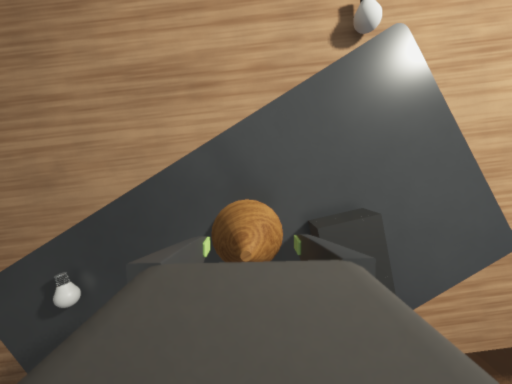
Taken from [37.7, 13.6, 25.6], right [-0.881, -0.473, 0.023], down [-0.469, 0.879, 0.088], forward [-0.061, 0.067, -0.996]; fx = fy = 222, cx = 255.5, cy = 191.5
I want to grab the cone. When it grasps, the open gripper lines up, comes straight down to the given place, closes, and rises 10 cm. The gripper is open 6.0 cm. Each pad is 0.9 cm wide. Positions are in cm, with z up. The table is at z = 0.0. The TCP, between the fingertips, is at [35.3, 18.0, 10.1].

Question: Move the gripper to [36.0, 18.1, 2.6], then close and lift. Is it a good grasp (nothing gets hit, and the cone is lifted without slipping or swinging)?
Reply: No
